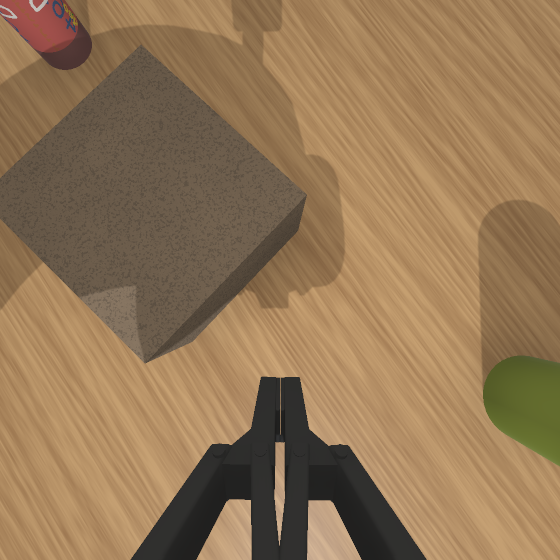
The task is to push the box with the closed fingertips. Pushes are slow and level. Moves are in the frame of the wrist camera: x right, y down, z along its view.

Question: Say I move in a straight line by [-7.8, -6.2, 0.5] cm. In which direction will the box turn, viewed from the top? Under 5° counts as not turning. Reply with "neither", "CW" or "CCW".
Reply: CW
